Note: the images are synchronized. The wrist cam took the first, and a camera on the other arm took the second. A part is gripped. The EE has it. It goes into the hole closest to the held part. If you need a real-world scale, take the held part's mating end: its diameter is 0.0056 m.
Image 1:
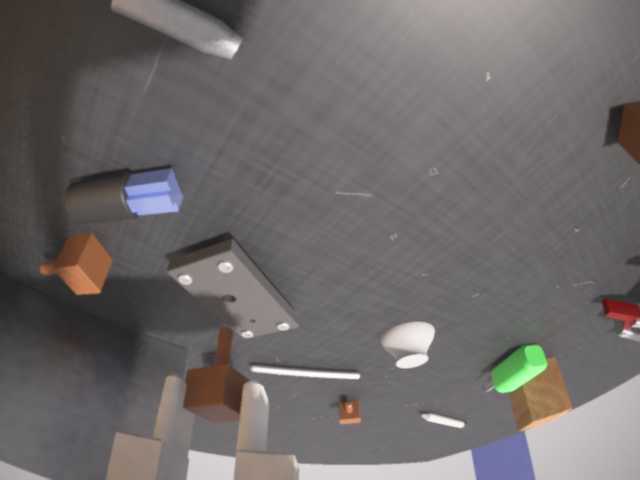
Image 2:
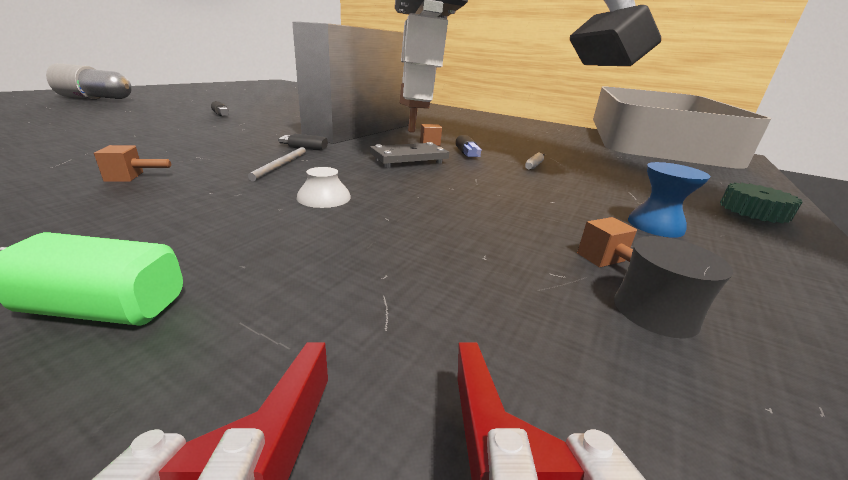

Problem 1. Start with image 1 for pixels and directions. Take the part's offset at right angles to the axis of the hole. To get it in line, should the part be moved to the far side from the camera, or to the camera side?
To the camera side, 2.3 mm.
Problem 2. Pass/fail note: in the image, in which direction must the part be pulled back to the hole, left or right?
Left
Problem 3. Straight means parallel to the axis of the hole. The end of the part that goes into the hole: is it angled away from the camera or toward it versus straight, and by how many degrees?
Away from the camera, 3°
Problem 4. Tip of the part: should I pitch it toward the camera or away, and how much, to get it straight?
Toward, 3°
